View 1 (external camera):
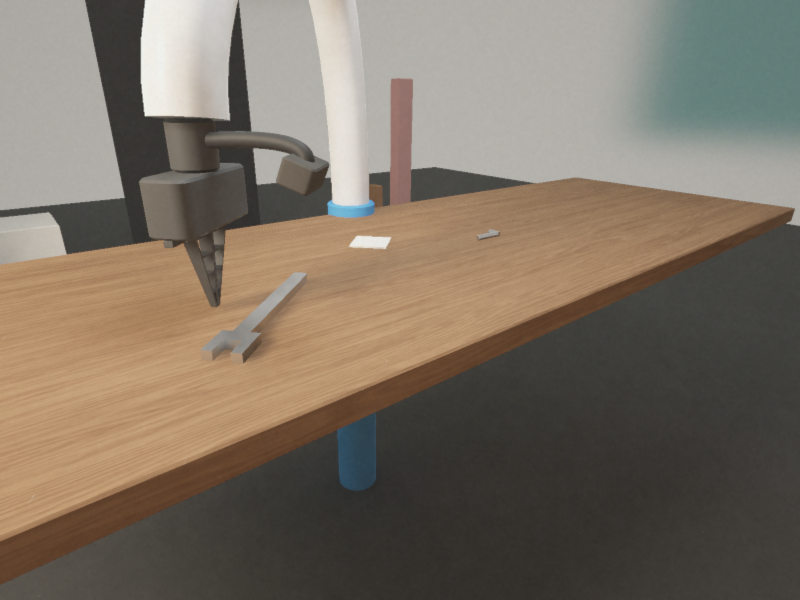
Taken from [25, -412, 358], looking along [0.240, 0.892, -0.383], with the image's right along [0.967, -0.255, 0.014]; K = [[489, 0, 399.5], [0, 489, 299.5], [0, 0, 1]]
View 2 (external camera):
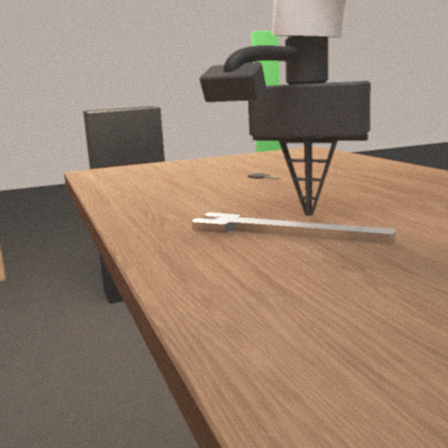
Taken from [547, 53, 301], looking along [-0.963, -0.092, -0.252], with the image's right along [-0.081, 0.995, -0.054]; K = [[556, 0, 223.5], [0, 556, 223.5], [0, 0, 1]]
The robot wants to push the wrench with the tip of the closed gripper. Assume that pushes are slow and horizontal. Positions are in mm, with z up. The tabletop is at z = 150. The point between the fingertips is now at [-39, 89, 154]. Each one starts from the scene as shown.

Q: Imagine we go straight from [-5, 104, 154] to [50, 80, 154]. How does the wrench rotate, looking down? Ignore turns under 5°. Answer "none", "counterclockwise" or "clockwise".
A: clockwise

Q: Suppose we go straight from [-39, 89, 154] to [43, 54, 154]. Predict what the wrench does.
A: It slides, and turns clockwise by about 25° (seen from above).

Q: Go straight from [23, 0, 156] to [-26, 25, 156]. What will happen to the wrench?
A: It slides, and turns clockwise by about 15° (seen from above).
